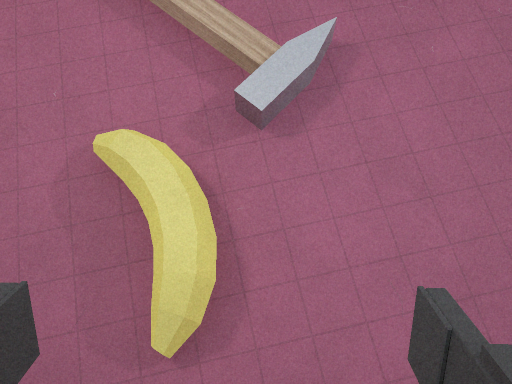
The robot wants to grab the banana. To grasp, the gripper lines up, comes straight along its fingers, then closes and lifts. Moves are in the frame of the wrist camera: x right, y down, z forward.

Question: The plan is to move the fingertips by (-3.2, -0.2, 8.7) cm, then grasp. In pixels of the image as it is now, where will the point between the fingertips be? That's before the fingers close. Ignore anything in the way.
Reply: (169, 260)

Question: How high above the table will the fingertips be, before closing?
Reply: 1.5 cm

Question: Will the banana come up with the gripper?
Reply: Yes.

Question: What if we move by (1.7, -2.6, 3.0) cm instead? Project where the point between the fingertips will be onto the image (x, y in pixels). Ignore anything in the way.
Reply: (278, 218)

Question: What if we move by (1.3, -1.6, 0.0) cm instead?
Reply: (269, 262)

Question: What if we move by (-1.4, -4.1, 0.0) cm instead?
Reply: (168, 169)

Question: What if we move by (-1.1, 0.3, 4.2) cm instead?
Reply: (201, 293)
